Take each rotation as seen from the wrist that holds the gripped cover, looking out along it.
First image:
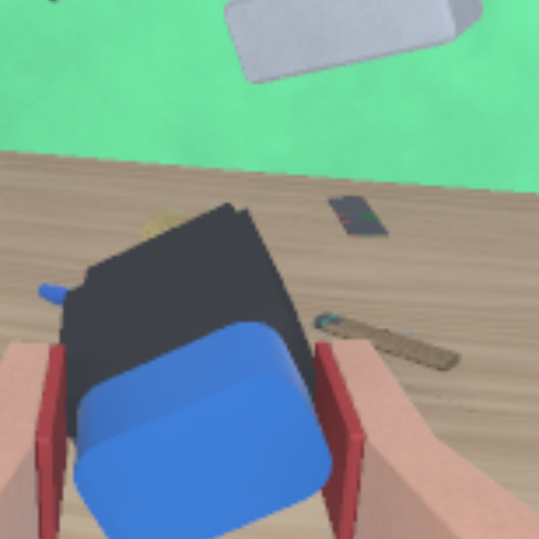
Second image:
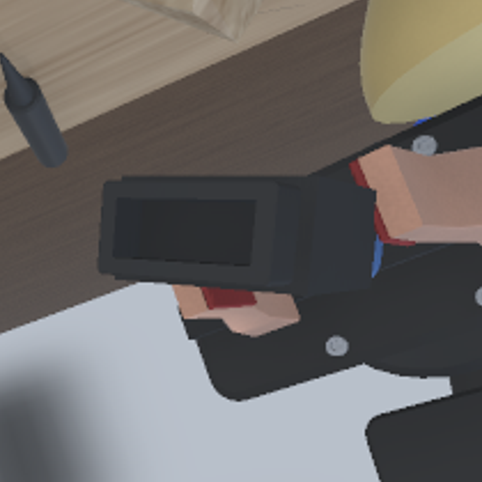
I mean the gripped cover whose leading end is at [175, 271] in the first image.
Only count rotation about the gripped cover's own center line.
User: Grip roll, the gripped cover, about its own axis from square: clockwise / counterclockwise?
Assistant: counterclockwise
